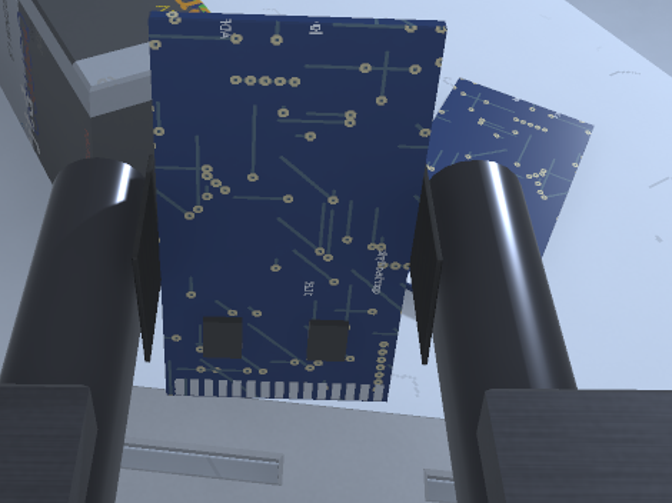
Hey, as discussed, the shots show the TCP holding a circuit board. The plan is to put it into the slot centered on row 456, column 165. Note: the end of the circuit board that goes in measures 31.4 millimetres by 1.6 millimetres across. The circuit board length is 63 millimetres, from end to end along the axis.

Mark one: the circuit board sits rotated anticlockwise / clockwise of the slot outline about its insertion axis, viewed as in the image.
anticlockwise

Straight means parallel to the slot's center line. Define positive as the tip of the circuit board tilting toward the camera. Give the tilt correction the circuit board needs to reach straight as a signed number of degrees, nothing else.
-3.5

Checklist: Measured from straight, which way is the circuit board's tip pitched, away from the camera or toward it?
The tip is pitched 3.5° toward the camera.

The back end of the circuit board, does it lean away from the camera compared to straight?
Yes

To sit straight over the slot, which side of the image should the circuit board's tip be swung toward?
Left

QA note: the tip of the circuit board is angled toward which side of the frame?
Right

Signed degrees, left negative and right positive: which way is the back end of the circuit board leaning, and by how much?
-2.5°

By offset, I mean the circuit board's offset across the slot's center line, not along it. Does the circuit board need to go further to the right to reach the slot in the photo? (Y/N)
N

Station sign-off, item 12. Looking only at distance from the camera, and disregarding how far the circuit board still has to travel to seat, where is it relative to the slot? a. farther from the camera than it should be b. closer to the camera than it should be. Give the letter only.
a
